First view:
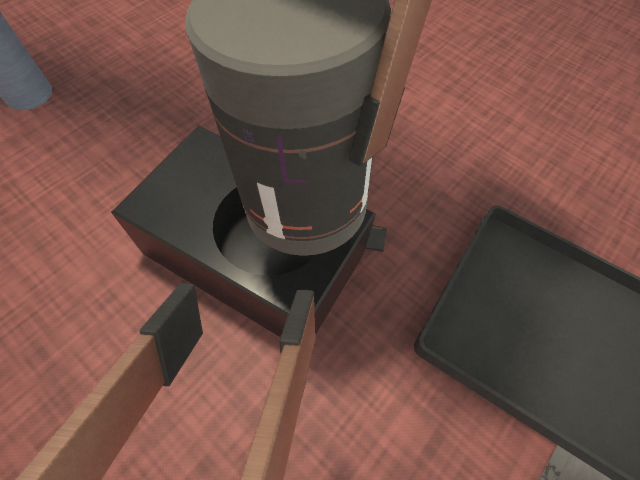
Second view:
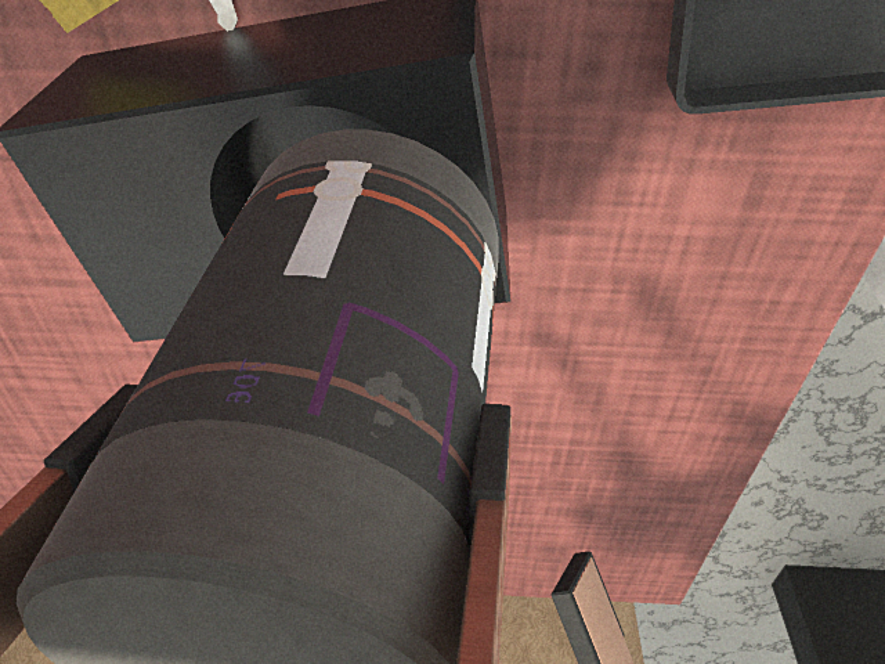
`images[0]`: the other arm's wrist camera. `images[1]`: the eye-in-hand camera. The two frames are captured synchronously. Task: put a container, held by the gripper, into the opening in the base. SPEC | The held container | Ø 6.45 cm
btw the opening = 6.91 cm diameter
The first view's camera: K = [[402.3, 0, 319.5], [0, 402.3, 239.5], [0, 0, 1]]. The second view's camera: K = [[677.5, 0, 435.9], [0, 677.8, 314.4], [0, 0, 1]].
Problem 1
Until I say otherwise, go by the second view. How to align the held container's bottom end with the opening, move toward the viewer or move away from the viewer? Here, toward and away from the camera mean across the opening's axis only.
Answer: Away
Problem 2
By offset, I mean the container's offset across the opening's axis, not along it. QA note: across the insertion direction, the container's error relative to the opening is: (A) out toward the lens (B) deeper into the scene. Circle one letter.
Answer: A
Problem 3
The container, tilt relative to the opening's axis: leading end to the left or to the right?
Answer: Right
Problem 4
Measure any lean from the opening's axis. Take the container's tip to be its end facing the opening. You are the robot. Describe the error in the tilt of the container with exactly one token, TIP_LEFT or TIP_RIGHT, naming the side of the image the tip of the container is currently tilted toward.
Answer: TIP_RIGHT
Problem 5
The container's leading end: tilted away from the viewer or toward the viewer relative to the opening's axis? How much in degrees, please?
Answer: Toward, 2°
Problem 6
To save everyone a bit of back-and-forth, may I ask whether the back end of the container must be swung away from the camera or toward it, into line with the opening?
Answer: Toward
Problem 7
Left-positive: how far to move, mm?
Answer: 14.9 mm
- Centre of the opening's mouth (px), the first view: (270, 222)
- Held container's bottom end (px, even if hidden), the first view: (306, 204)
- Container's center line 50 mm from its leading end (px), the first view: (299, 137)
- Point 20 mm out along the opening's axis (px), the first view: (268, 204)
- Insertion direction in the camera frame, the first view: [-0.04, 0.48, 0.88]
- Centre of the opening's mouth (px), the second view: (325, 214)
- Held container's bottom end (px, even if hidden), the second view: (375, 239)
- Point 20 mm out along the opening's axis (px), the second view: (313, 254)
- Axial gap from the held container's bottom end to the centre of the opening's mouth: 26.7 mm
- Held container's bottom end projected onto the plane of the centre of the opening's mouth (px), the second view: (385, 186)
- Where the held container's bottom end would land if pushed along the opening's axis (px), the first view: (305, 229)
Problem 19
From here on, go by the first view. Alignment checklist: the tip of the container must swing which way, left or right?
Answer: left
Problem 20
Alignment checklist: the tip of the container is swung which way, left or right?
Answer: right
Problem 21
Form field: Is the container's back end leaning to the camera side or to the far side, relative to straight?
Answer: The back end leans 2° to the far side.
